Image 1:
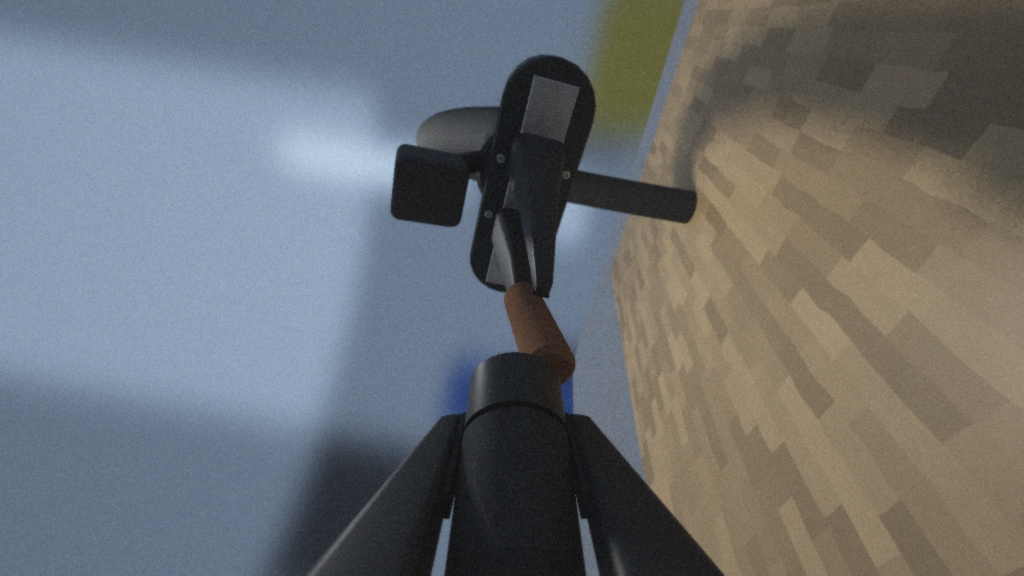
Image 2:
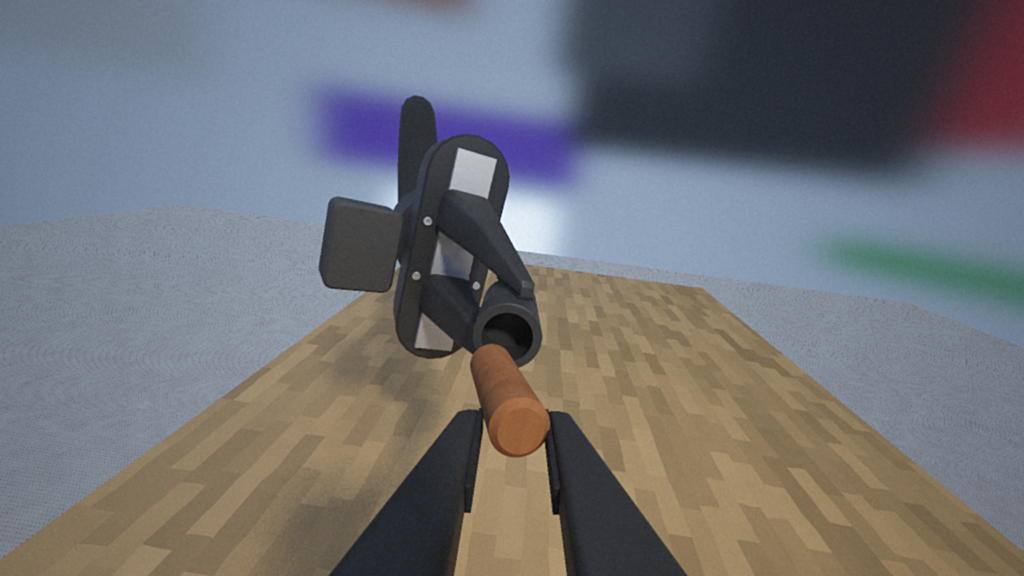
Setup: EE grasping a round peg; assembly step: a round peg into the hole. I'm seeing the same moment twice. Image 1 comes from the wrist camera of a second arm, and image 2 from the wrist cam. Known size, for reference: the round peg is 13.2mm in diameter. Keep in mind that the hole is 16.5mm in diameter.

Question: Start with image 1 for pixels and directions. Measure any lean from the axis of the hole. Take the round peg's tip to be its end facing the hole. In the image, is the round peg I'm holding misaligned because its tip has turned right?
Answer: Yes
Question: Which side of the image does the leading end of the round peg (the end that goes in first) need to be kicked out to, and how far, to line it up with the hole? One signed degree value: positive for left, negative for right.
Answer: 9°
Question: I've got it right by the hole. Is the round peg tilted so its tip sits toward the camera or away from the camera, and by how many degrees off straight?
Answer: Tip toward the camera, 10°
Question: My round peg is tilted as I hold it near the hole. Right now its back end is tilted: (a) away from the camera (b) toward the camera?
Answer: a
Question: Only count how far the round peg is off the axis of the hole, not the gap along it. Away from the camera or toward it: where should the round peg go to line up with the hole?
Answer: Away from it
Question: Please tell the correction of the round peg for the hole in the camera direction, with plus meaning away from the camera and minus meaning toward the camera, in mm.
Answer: +2.7 mm
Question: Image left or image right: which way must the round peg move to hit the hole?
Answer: Image left
